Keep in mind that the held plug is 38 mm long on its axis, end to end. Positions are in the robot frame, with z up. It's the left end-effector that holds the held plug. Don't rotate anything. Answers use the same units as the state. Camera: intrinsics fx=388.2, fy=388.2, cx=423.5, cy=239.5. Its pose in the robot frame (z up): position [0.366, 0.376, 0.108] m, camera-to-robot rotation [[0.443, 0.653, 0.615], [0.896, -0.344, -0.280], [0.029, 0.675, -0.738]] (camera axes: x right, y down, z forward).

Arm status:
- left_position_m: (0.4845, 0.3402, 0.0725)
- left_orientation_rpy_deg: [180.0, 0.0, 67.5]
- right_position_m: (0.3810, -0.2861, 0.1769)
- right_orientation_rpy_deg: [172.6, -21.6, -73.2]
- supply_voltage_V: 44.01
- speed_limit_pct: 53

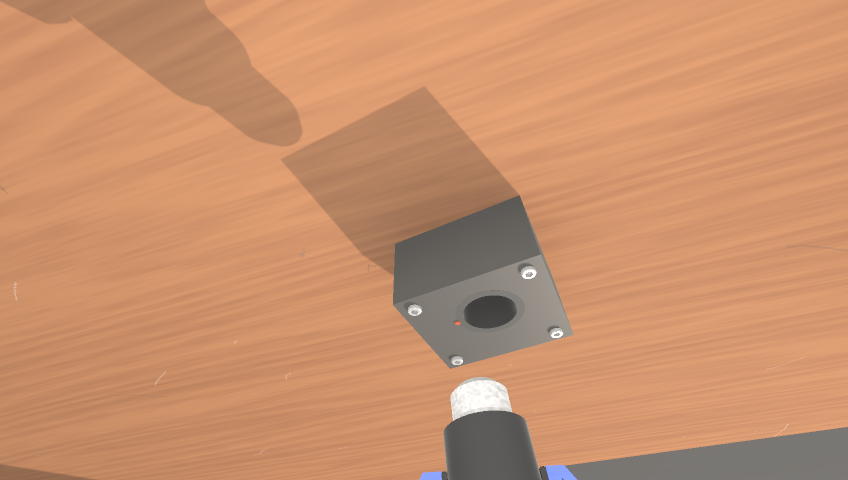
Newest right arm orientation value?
[172.6, -21.6, -73.2]

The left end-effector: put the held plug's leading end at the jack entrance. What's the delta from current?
(-0.0075, 0.0106, -0.0217)
